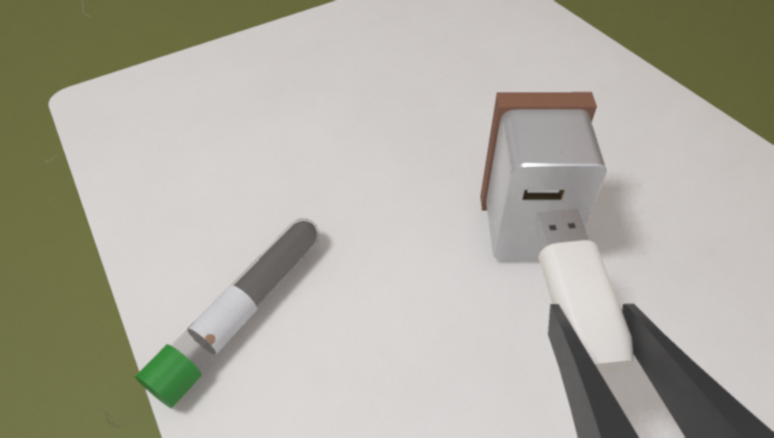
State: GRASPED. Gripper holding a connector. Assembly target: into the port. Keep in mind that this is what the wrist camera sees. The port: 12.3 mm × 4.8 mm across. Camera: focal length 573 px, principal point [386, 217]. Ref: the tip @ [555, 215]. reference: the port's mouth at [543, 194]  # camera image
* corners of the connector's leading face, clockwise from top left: [535, 212], [577, 208], [574, 217], [532, 221]
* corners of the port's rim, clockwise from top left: [524, 189], [564, 189], [561, 200], [521, 200]
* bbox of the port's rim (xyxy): [521, 189, 564, 200]
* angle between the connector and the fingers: 35°
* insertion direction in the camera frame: [0.02, -0.77, 0.64]
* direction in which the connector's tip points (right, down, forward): [-0.10, -0.80, 0.59]
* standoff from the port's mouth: 14 mm
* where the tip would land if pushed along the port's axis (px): [547, 180]
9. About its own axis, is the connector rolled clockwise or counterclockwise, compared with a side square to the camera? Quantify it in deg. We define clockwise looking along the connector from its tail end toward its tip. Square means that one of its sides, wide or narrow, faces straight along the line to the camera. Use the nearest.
clockwise, 22°
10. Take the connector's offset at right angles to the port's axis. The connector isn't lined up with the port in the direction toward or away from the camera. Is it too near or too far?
Too near
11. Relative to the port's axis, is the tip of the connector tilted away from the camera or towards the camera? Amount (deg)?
towards, 5°
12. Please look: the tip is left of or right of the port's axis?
right
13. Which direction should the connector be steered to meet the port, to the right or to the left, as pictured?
It should be steered to the left.
